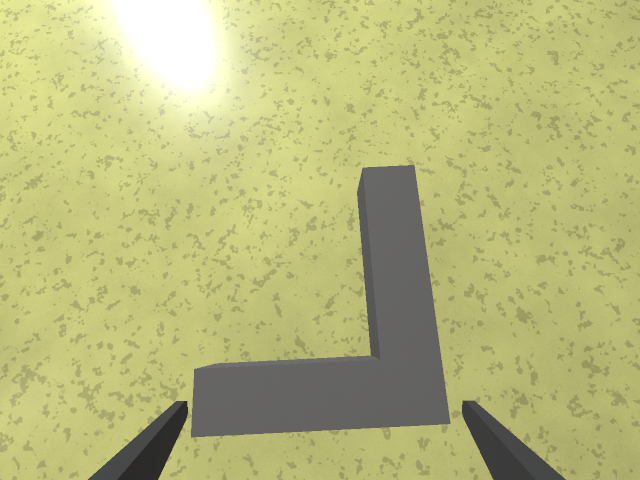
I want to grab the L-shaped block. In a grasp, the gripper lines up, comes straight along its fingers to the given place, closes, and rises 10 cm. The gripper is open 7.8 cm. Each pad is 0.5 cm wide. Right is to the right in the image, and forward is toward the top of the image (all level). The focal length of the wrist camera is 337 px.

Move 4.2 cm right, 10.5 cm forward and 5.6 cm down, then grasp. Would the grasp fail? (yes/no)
yes
